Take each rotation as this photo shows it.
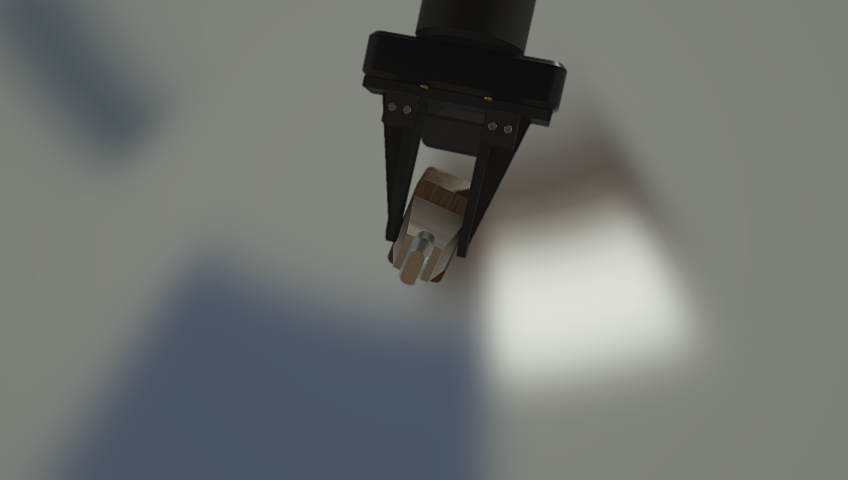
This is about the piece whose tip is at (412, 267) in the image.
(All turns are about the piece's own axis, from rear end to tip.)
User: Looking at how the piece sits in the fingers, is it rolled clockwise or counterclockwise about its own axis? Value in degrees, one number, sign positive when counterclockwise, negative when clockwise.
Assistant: -14
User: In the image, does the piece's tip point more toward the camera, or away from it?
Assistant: toward
